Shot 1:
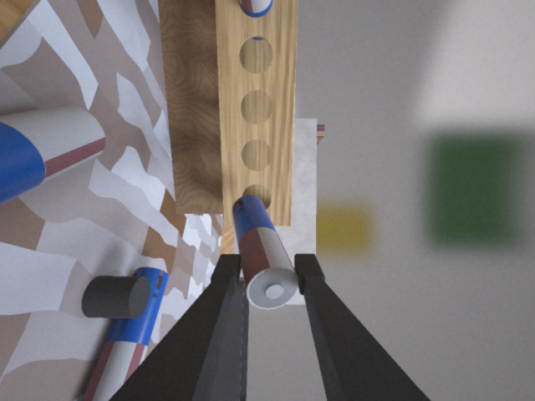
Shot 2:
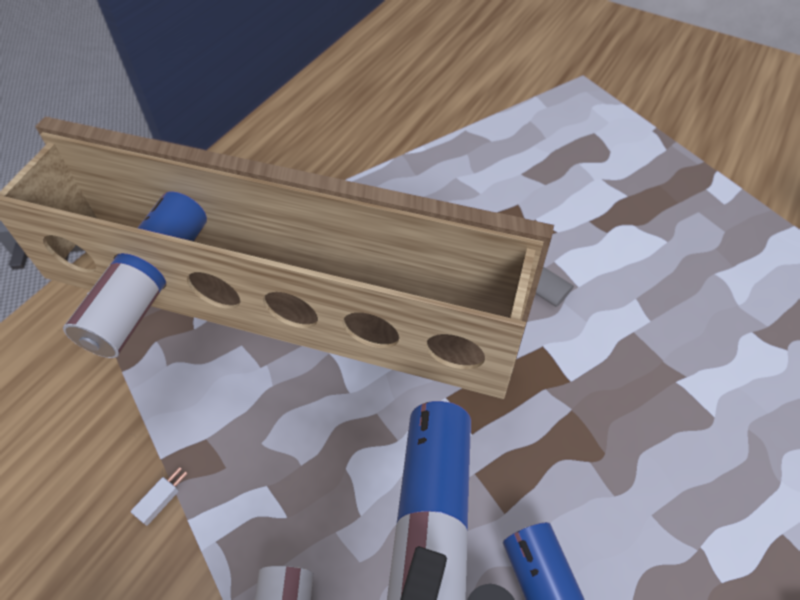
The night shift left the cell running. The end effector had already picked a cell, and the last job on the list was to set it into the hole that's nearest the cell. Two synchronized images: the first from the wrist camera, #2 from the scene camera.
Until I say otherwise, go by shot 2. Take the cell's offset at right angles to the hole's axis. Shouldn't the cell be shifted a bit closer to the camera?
Yes

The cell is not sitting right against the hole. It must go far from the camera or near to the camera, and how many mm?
Near to the camera, by 4 mm.

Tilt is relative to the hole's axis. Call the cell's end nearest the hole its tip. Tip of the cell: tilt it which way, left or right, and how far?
9° to the right

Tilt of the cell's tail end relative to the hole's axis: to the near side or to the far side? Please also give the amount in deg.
near side, 14°
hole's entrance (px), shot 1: [256, 198]
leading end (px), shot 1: [248, 210]
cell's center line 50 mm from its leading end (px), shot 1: [263, 257]
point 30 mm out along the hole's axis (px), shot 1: [253, 210]
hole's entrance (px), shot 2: [455, 352]
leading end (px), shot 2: [440, 420]
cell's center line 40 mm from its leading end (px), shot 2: [431, 529]
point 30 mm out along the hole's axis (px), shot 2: [433, 426]
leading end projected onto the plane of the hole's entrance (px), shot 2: [457, 358]
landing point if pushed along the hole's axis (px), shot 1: [251, 200]

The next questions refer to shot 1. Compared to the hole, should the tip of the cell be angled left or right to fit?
Right.

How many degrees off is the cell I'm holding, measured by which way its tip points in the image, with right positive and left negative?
-13°
